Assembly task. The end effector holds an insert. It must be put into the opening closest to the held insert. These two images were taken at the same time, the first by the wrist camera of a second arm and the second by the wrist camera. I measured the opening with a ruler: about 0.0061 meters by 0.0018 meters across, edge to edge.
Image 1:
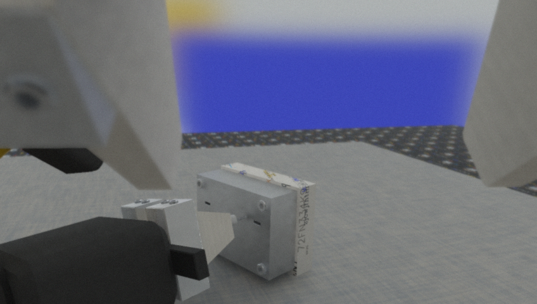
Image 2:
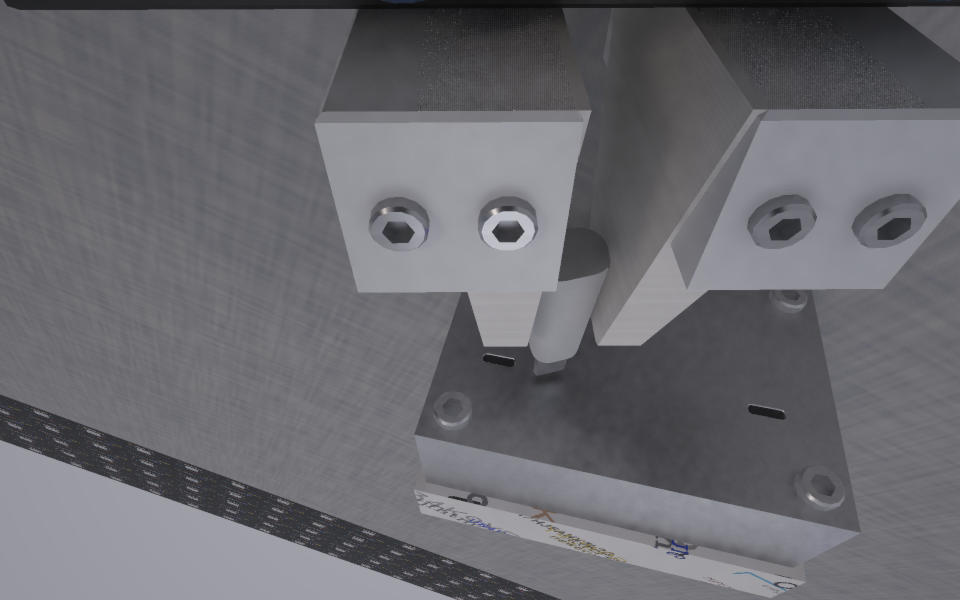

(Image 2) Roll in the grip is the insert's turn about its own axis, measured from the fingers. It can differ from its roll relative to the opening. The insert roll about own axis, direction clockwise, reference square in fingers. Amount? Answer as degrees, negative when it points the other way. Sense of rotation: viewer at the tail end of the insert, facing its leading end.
-14
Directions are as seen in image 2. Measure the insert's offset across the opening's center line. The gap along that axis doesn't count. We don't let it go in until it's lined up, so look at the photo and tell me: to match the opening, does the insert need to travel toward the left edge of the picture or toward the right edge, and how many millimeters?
Toward the left edge, 9 mm
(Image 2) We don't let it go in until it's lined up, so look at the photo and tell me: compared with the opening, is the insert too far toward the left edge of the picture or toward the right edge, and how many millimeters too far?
Toward the right edge, 9 mm
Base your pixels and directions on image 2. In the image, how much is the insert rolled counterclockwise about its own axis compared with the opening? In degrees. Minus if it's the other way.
27
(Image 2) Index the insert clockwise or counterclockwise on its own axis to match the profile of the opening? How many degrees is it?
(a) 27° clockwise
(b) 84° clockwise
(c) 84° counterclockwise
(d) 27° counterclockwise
a
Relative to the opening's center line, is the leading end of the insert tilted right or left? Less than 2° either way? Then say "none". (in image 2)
none
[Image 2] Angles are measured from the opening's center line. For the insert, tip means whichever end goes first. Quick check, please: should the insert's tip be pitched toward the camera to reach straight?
Yes
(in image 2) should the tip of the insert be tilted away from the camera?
no
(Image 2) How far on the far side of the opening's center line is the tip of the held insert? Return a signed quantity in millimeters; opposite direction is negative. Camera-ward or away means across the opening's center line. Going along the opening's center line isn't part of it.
-2
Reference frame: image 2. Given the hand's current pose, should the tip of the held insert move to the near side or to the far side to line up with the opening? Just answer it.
far side
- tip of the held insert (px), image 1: (243, 217)
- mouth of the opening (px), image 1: (256, 223)
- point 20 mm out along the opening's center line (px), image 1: (231, 231)
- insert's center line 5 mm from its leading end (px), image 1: (237, 219)
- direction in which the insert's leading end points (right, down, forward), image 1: [0.70, -0.07, 0.71]
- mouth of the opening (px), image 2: (498, 360)
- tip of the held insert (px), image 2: (549, 369)
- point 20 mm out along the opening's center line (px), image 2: (501, 293)
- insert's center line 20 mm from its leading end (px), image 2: (560, 307)
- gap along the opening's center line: 2 mm
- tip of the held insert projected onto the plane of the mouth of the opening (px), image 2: (548, 374)
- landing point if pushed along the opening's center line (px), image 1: (246, 216)
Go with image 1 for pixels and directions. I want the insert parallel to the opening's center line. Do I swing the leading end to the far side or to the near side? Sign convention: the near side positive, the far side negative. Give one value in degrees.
2
